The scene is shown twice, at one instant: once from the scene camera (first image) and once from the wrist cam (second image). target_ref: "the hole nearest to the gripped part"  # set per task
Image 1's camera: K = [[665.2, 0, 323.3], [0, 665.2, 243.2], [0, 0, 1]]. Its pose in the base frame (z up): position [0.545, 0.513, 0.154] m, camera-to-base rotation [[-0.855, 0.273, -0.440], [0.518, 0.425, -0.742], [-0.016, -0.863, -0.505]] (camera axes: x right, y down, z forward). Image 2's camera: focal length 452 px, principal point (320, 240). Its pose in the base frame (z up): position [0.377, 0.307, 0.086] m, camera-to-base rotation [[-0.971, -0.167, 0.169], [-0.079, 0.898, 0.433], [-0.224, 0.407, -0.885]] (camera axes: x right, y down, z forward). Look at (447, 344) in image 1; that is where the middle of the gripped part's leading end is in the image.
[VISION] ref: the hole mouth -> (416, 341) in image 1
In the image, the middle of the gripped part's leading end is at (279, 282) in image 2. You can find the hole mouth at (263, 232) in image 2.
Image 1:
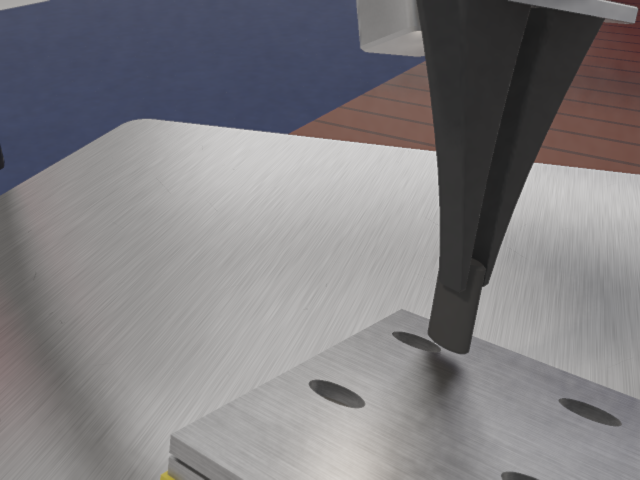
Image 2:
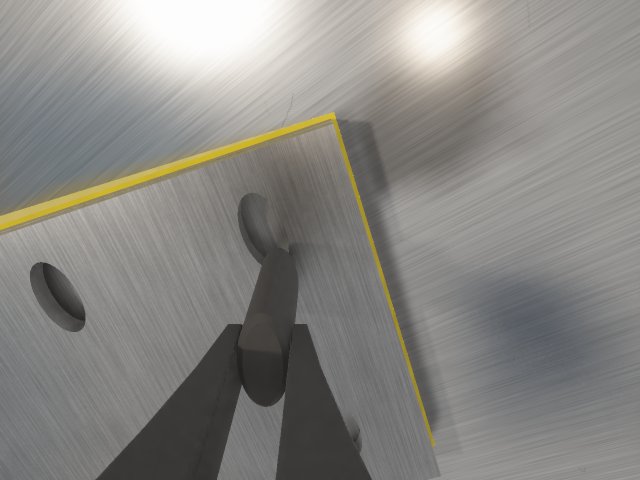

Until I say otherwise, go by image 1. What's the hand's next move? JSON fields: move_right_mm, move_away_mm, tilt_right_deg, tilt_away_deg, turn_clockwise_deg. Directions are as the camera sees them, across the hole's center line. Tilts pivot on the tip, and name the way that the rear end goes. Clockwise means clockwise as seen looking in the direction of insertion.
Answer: {"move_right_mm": -11.7, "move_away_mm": 4.6, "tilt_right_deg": 1, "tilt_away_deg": 1, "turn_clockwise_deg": -18}
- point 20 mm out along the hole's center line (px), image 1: (425, 294)
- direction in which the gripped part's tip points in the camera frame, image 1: [-0.11, 0.94, 0.31]
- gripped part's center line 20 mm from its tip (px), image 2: (271, 323)
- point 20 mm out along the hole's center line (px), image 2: (254, 264)
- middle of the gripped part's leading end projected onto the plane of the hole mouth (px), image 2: (280, 276)
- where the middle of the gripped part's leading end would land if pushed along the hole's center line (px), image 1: (445, 353)
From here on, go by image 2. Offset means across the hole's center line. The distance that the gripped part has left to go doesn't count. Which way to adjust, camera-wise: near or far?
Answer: Near.
